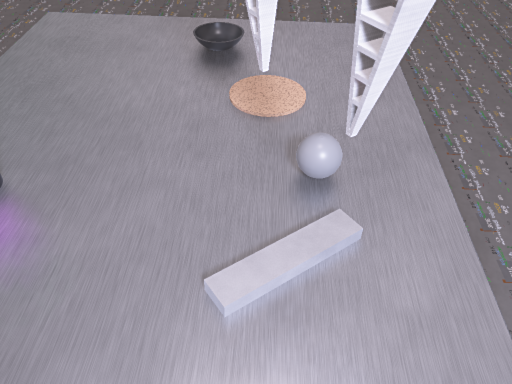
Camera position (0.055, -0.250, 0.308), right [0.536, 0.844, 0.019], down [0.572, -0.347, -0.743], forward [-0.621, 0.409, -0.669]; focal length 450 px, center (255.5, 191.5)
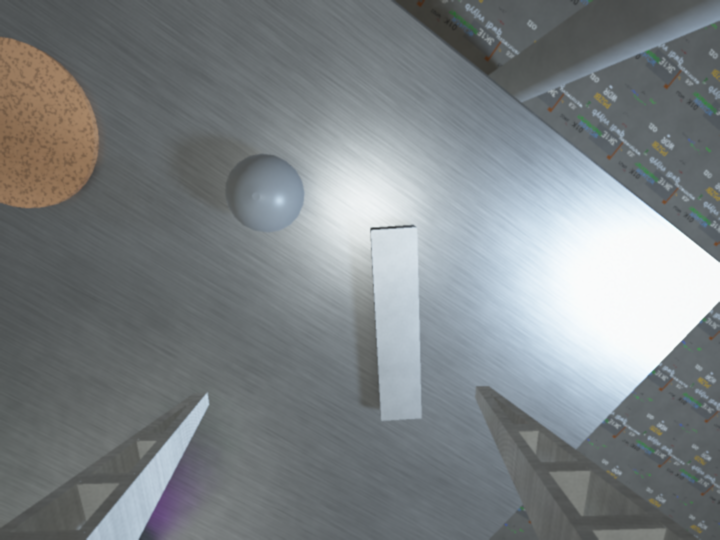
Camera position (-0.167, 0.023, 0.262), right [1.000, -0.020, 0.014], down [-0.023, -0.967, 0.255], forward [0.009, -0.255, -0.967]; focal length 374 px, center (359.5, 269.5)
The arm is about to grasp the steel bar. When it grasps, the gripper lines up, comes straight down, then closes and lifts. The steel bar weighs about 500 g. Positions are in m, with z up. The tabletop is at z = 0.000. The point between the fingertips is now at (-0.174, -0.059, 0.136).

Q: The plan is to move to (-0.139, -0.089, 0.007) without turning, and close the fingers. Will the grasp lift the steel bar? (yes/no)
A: yes

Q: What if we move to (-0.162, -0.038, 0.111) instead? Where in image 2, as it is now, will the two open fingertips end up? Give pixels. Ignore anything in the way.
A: (250, 320) and (485, 315)

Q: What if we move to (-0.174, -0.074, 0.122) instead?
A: (224, 410) and (463, 404)

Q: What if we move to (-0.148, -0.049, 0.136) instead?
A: (272, 373) and (543, 366)

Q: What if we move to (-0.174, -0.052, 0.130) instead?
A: (212, 373) and (471, 366)

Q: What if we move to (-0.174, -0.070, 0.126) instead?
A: (220, 405) and (466, 399)

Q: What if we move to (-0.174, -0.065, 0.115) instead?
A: (228, 381) and (459, 376)

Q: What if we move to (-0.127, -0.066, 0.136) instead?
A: (330, 410) and (593, 403)

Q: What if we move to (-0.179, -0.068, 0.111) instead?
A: (218, 383) and (444, 377)
